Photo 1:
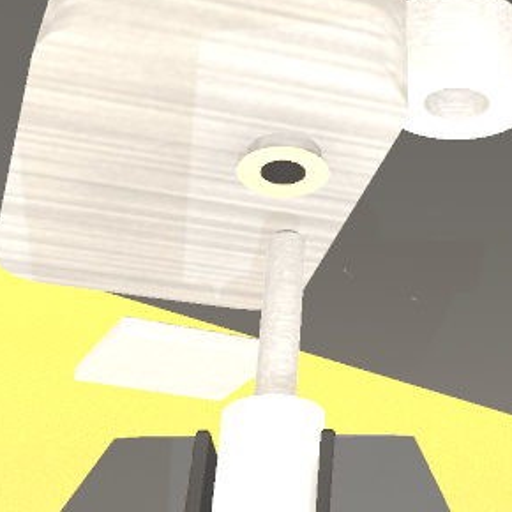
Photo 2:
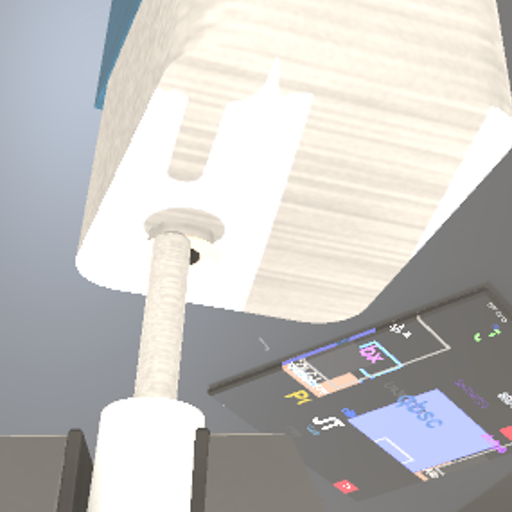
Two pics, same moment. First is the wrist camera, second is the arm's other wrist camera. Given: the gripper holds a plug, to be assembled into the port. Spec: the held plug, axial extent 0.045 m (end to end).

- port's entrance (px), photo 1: (283, 172)
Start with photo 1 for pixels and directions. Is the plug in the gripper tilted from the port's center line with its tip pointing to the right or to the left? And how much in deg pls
0 deg
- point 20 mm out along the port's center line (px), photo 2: (159, 447)
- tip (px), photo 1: (287, 236)
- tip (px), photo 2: (172, 237)
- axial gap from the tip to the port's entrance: 2.4 mm
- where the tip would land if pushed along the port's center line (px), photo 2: (175, 216)
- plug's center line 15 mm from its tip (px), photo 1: (276, 382)
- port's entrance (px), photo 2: (179, 255)
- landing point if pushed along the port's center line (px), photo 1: (288, 215)
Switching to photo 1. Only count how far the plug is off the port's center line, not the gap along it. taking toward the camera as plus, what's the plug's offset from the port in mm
-8.5 mm
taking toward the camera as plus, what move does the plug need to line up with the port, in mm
+8.5 mm
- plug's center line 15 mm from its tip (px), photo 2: (156, 384)
